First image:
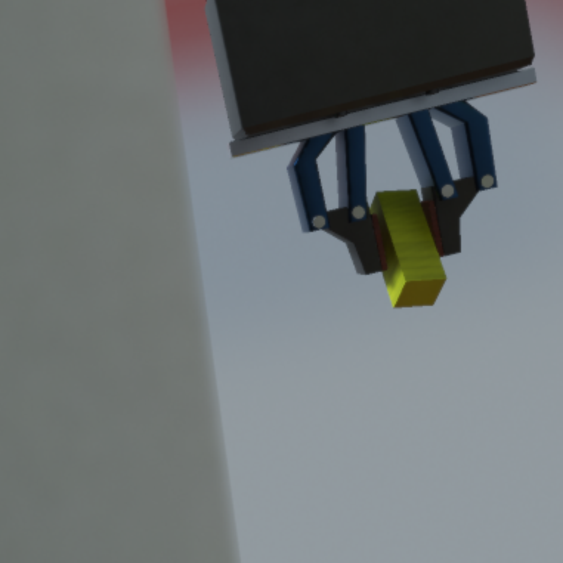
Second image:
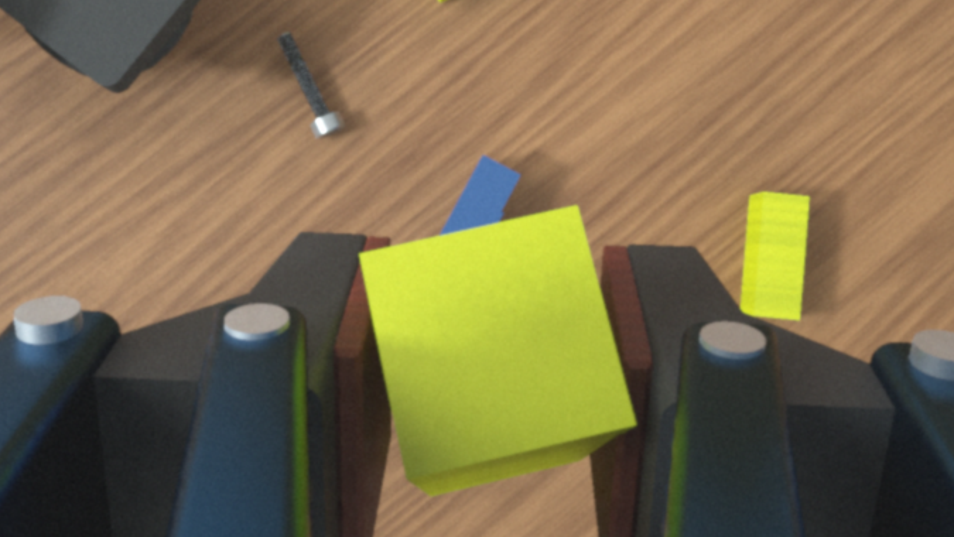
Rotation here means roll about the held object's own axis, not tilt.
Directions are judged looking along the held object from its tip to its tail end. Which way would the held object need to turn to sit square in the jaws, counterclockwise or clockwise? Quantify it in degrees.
counterclockwise, 15°
